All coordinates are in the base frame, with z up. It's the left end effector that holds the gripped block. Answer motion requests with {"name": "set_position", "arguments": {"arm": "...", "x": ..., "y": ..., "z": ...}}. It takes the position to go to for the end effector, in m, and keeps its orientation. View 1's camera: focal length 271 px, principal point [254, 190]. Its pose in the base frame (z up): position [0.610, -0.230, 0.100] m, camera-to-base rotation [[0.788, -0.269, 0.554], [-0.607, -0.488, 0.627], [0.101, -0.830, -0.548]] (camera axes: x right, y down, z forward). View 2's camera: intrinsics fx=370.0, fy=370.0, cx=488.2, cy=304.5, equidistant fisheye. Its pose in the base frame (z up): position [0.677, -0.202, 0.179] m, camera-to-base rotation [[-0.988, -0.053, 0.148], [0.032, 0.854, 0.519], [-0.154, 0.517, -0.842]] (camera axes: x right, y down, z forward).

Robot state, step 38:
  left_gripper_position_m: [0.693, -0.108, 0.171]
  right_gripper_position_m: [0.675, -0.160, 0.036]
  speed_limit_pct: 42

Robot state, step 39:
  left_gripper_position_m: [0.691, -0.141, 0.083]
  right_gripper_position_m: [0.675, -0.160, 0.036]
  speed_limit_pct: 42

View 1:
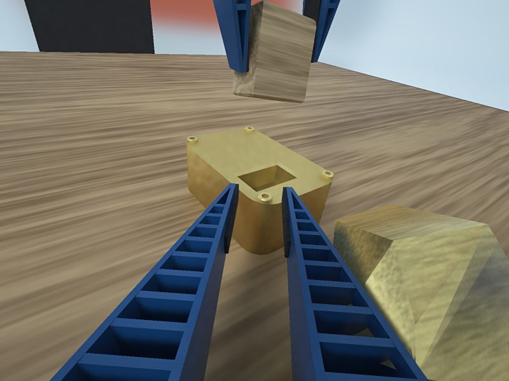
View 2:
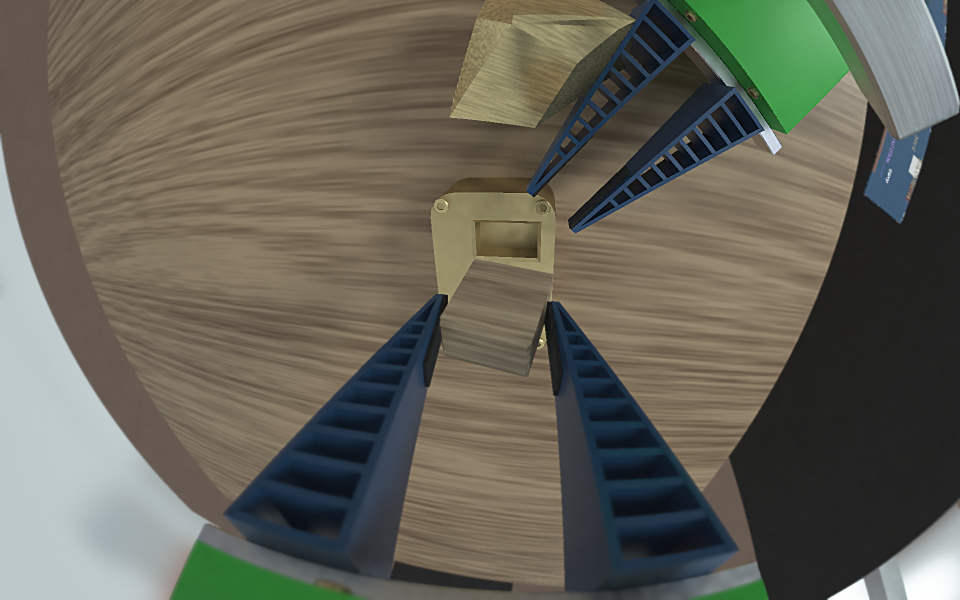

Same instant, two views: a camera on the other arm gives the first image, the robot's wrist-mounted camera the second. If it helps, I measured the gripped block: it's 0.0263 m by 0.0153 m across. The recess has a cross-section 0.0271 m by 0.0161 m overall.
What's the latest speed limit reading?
42%
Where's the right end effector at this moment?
[0.675, -0.160, 0.036]
